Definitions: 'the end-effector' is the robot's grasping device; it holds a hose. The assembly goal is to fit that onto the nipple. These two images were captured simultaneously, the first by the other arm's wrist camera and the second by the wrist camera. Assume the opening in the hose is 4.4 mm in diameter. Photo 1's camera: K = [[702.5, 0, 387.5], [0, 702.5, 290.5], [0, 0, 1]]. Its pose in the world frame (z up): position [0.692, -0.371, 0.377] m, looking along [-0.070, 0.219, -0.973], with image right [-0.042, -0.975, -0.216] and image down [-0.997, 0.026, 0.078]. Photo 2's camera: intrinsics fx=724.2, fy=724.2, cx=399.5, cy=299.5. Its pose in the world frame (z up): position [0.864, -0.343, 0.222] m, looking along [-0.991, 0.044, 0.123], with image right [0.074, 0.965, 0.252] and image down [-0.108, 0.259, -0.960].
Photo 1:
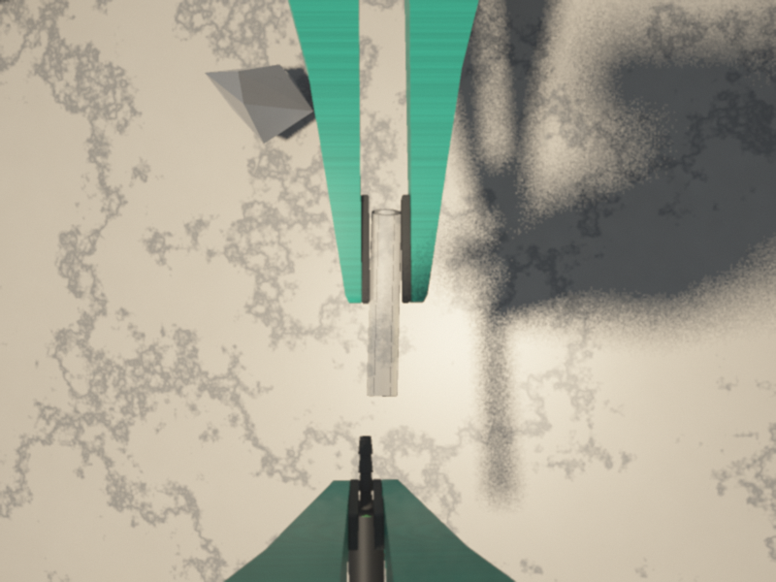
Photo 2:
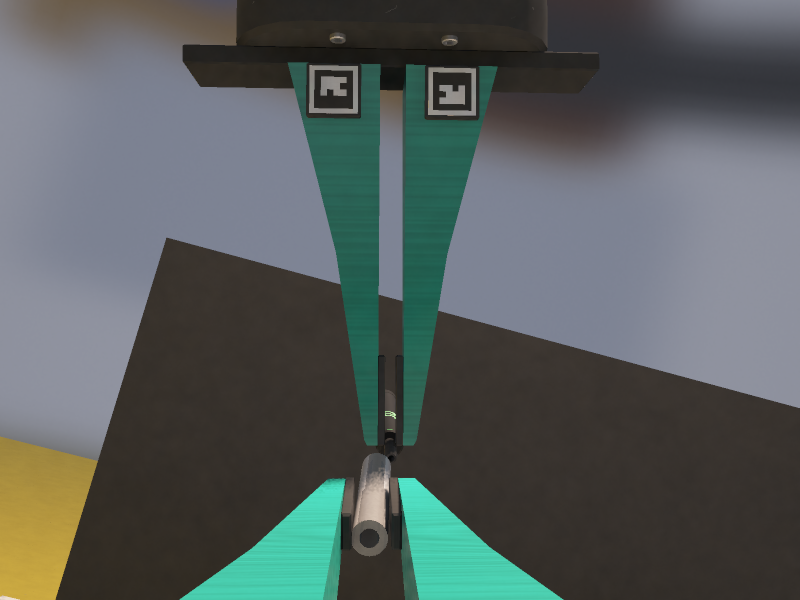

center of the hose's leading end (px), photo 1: x=382, y=396
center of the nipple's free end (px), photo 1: x=365, y=436
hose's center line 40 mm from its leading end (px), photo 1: x=385, y=246
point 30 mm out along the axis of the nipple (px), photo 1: x=364, y=322
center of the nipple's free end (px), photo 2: x=391, y=458
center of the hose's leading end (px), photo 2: x=376, y=466
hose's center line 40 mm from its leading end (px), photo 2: x=371, y=521
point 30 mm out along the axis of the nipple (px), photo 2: x=394, y=487
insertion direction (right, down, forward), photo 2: [-0.04, -0.03, 1.00]
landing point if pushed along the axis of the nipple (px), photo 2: x=376, y=457
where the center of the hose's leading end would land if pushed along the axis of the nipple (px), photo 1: x=382, y=436
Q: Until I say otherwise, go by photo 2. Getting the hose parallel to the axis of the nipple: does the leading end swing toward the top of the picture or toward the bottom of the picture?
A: down
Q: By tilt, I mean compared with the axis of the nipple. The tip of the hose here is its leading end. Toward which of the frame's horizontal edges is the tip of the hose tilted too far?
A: Toward the top edge
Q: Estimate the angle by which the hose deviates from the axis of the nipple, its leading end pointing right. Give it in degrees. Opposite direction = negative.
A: 2
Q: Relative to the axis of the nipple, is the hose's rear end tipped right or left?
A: left
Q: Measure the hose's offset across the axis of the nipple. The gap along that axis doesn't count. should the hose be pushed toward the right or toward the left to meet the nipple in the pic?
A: toward the right
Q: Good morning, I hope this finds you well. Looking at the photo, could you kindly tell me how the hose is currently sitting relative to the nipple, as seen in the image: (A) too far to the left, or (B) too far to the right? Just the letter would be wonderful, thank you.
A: A
